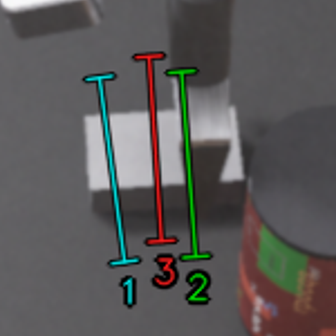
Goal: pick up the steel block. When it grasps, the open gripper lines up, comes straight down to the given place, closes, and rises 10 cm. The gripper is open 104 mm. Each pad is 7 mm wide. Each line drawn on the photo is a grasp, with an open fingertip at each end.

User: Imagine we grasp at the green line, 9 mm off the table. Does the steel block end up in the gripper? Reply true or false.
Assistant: true
